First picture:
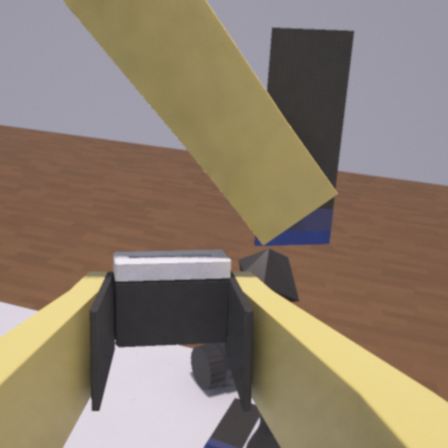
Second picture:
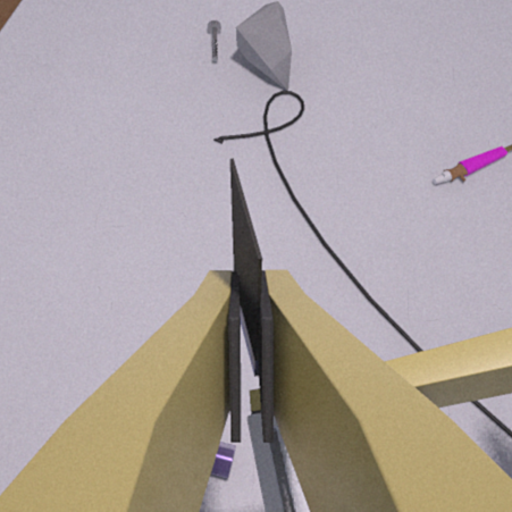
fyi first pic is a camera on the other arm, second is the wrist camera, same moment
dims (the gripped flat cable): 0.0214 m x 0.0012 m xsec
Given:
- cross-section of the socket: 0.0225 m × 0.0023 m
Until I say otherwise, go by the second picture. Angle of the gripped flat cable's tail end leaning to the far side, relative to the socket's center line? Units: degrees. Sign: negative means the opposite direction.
+1

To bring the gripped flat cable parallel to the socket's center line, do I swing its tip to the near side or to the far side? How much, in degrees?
1° to the far side

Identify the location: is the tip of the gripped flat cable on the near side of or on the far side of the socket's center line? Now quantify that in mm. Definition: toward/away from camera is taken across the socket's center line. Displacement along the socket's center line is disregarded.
33 mm to the far side

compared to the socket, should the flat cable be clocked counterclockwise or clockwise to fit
clockwise

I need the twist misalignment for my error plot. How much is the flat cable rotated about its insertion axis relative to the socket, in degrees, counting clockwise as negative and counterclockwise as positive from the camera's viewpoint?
2°

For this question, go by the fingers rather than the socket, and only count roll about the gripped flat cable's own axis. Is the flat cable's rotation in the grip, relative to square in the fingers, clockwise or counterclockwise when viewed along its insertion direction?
Counterclockwise

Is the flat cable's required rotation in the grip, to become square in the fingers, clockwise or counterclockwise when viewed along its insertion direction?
Clockwise

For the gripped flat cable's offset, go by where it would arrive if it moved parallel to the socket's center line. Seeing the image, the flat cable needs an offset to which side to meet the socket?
The right

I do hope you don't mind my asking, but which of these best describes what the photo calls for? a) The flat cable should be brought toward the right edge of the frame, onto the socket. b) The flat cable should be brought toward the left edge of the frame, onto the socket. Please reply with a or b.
a

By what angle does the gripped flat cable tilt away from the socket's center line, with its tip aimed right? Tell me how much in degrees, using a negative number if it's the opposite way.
-3

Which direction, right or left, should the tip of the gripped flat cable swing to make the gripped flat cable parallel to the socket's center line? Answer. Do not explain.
right
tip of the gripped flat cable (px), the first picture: (292, 244)
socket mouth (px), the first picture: (171, 255)
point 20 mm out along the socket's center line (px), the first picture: (172, 181)
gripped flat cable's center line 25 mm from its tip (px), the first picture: (301, 154)
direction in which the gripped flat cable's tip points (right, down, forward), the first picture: [-0.03, 0.95, 0.30]
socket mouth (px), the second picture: (282, 478)
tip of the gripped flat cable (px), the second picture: (246, 334)
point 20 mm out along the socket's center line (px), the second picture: (281, 456)
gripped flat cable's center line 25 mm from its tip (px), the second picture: (245, 287)
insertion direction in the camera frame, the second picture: [0.09, 0.50, 0.86]
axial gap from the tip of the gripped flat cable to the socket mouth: 2 mm
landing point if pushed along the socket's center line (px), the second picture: (246, 337)
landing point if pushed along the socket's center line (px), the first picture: (291, 251)
